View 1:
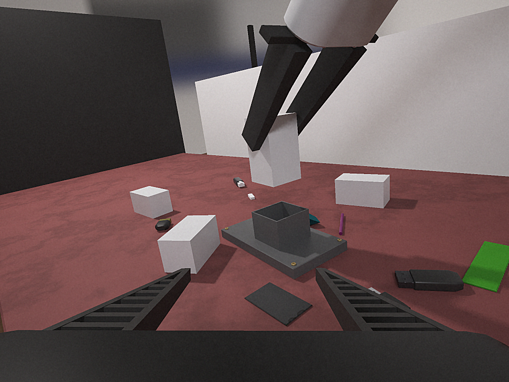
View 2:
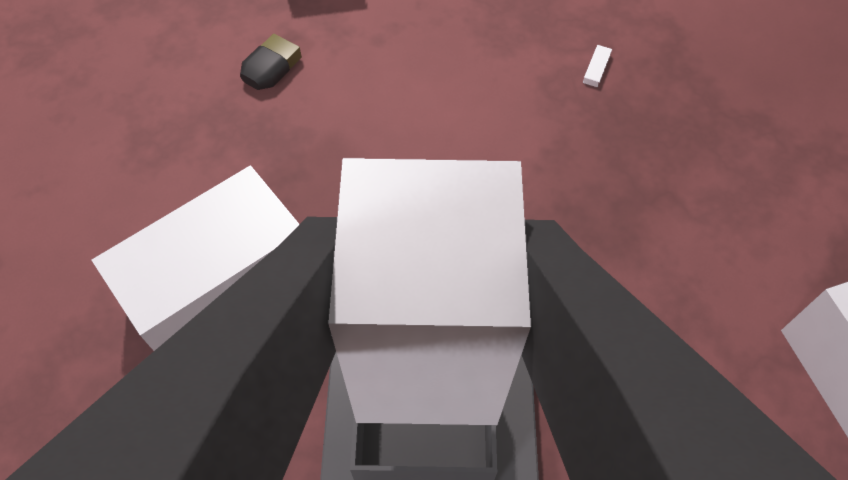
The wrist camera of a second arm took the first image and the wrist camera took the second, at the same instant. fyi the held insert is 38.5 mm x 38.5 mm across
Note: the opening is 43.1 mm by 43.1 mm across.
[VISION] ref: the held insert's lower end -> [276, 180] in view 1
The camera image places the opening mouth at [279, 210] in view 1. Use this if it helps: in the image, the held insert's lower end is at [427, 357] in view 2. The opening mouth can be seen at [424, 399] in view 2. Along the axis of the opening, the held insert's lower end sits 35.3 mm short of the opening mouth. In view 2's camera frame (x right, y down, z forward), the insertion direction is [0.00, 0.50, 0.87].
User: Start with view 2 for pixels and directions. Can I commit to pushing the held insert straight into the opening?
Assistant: Yes. It's lined up and straight, so push it straight in.
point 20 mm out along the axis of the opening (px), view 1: [277, 193]
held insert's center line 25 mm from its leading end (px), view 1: [273, 157]
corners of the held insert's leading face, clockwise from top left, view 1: [251, 181], [278, 173], [301, 178], [273, 187]
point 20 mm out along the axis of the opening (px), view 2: [424, 378]
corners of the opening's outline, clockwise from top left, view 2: [362, 336], [488, 338], [492, 467], [354, 465]
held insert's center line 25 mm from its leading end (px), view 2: [428, 322]
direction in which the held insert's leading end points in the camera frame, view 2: [0.00, 0.49, 0.87]
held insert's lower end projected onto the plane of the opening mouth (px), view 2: [426, 395]
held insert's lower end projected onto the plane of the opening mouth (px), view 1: [279, 210]
